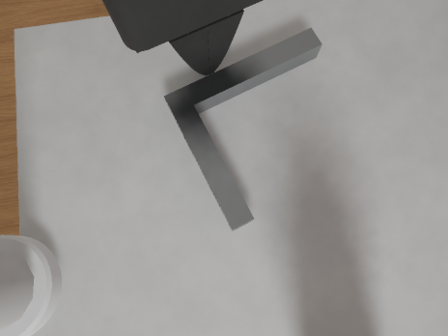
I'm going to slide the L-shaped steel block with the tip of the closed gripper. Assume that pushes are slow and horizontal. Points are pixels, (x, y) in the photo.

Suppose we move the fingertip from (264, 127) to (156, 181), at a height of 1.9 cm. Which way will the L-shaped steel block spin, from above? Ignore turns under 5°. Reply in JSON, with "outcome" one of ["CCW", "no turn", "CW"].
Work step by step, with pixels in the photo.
In the photo, it goes mostly left.
The center of mass is at (231, 113).
The push's line passes below the center of mass.
Pushing left, below the center of mass, turns it clockwise.
Answer: {"outcome": "CW"}
